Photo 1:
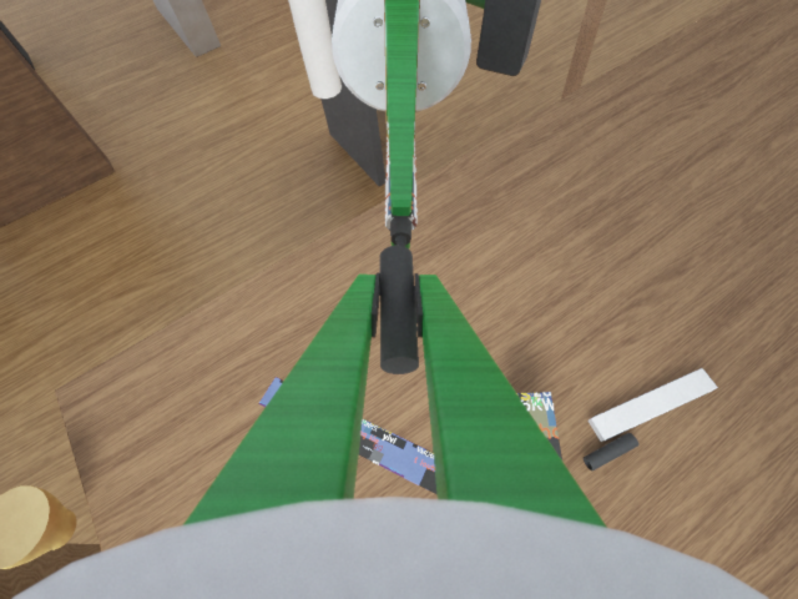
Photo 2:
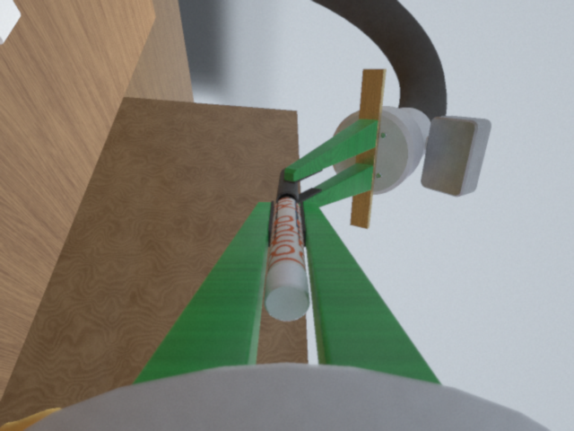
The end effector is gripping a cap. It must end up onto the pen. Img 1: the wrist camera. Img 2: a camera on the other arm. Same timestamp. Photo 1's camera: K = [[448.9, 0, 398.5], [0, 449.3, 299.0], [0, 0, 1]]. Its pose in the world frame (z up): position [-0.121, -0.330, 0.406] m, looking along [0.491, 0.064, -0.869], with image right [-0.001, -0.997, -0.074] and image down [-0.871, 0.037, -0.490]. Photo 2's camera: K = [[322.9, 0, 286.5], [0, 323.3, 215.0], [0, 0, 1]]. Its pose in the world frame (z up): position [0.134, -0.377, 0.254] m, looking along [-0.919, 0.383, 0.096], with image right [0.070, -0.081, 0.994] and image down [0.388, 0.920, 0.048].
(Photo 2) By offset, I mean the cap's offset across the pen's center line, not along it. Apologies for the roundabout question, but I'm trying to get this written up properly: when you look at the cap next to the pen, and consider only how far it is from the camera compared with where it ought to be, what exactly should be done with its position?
Move it closer to the camera
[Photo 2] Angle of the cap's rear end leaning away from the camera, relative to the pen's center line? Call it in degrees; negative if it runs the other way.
-2
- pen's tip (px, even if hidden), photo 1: x=400, y=249
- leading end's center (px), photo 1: x=396, y=255
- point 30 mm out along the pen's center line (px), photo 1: x=400, y=319
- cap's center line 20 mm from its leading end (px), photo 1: x=397, y=300
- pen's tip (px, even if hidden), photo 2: x=286, y=200
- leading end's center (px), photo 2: x=287, y=202
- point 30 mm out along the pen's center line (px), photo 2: x=286, y=183
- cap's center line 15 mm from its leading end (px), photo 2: x=287, y=192
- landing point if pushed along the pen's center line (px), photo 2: x=287, y=204
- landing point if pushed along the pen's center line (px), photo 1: x=396, y=249
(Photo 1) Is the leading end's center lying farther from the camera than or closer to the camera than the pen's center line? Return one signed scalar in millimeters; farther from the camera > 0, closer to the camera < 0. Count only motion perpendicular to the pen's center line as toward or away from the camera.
-0.1
